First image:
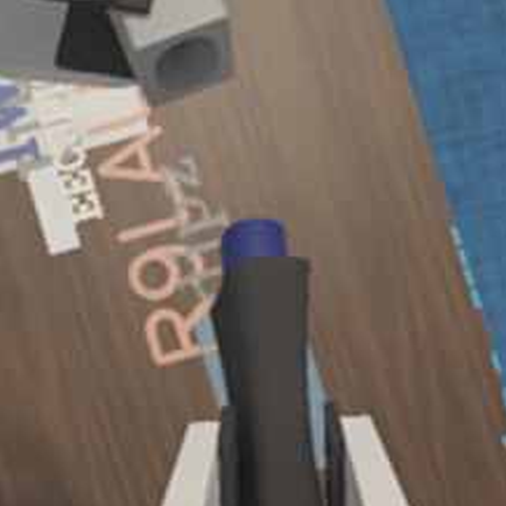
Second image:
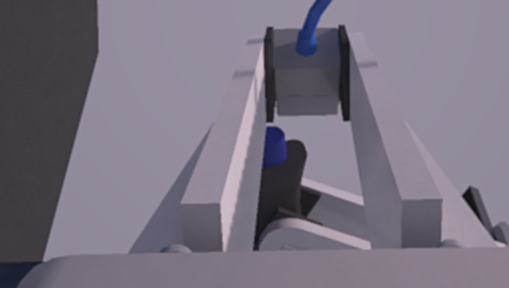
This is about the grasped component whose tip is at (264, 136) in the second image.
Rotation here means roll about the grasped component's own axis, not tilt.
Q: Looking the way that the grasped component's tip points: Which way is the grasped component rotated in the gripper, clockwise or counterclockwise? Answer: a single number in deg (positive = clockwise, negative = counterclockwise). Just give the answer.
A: +13
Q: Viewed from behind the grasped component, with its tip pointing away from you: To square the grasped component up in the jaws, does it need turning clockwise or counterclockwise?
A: counterclockwise
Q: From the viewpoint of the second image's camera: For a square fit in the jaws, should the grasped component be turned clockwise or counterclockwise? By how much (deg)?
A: clockwise, 13 degrees
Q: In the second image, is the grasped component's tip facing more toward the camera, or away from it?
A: toward
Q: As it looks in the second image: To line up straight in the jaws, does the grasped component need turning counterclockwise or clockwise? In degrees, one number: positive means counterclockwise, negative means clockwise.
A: -13
